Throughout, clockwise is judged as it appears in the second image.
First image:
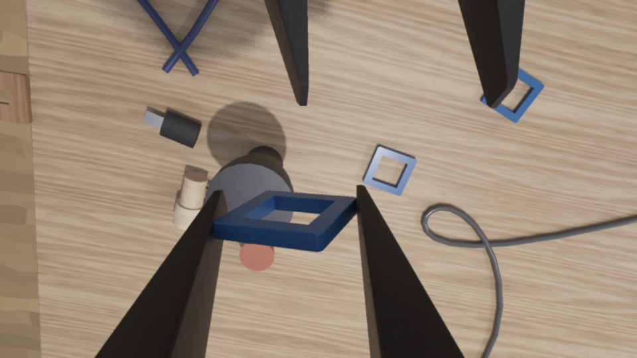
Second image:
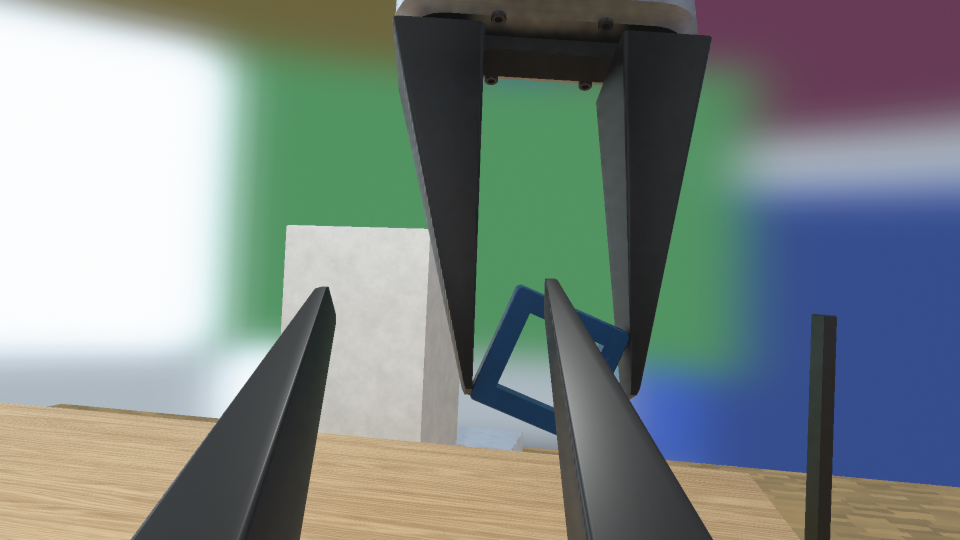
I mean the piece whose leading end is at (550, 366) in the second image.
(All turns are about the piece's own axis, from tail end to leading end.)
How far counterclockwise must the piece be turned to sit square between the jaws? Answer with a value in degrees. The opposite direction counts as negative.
21
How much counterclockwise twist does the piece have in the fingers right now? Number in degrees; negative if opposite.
-21
